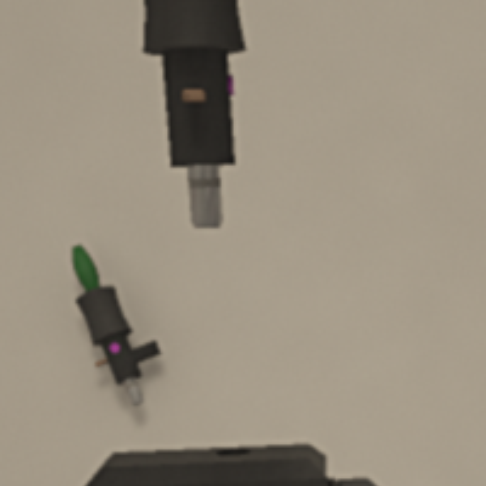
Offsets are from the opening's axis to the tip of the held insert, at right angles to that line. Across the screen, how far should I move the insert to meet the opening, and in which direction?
1.3 mm to the right

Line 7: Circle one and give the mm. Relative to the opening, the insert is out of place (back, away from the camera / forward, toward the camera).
Back, away from the camera, 4.2 mm
